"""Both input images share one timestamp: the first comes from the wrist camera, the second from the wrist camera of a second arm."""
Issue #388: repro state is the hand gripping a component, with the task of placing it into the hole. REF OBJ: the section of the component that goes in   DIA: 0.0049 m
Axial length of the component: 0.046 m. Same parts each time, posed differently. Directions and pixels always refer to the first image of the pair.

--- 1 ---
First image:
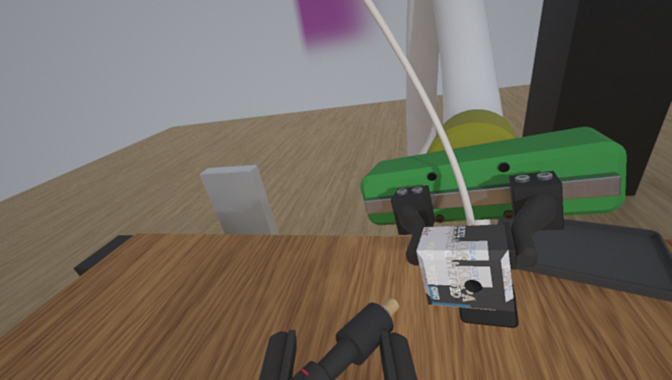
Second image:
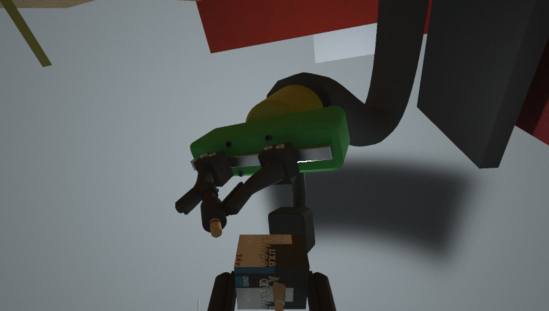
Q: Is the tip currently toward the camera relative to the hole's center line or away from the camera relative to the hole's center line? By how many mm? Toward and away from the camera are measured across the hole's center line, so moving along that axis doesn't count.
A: Away, 15 mm
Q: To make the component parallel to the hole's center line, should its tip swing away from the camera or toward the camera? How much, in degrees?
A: Away, 1°
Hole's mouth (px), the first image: [473, 286]
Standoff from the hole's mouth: 3 mm

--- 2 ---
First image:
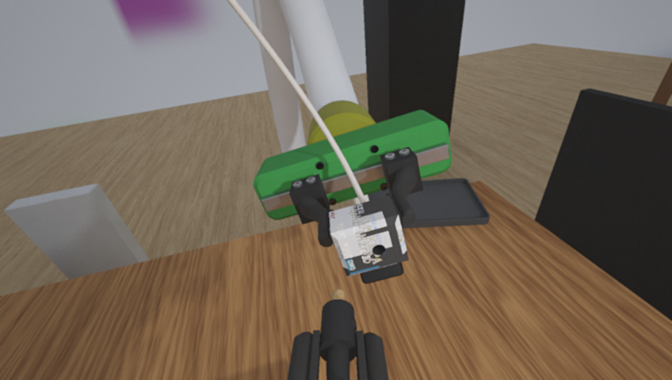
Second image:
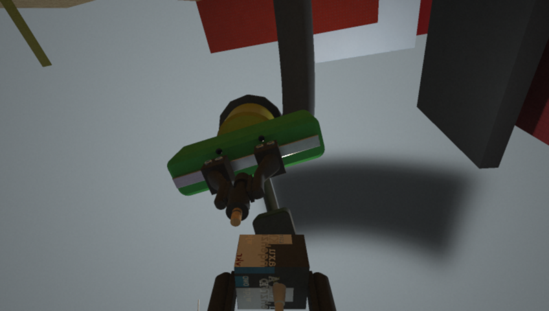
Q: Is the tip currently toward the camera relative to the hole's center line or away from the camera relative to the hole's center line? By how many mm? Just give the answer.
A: Away, 10 mm
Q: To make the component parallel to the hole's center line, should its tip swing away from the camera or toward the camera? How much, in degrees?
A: Toward, 3°
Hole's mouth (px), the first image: [378, 249]
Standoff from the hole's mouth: 9 mm
